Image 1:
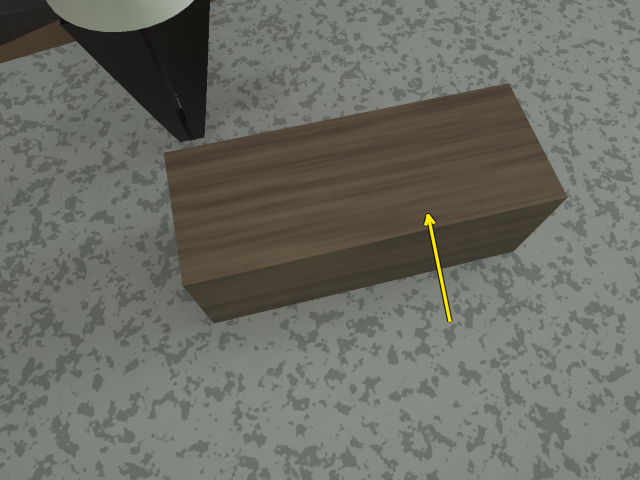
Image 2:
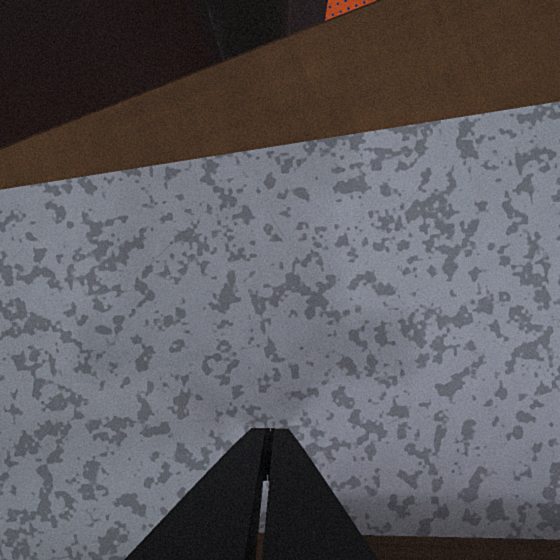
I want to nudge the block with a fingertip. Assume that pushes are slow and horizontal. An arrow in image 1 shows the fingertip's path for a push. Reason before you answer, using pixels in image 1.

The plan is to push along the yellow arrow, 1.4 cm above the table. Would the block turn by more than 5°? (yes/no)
Center of mass: [356, 207]
Path: [449, 320] to [428, 215]
Looking along the push, its line passes 3.6 cm right of the center of mass.
Pushing on the right turns it counterclockwise.
Answer: yes
